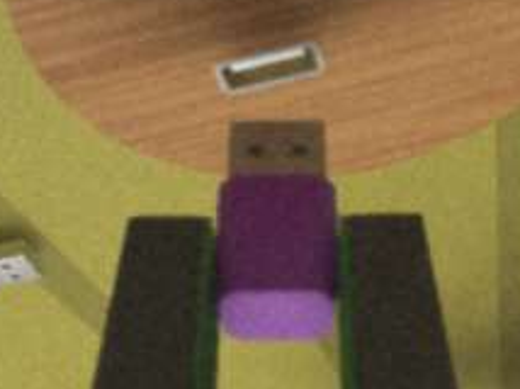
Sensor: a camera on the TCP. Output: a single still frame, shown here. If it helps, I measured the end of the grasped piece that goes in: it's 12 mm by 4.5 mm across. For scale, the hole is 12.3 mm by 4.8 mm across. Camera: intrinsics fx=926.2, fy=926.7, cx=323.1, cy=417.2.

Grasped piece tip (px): [277, 133]
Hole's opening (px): [269, 68]
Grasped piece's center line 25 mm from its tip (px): [277, 284]
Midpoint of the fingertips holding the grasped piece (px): [277, 255]
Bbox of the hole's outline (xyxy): [219, 46, 318, 90]
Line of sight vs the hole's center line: 52 degrees
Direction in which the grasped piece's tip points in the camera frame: [-0.02, -0.84, 0.54]
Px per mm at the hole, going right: 7.6
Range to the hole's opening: 13.0 cm
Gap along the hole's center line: 11 mm
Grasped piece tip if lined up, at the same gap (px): [279, 138]
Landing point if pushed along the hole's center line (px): [268, 63]
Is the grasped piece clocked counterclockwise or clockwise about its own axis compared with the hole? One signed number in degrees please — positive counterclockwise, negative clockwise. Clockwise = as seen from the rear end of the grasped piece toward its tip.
-12
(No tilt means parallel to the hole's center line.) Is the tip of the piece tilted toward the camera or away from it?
away
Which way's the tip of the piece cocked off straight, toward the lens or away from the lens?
Away
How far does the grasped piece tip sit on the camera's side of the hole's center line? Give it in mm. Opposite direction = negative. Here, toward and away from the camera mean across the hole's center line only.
1
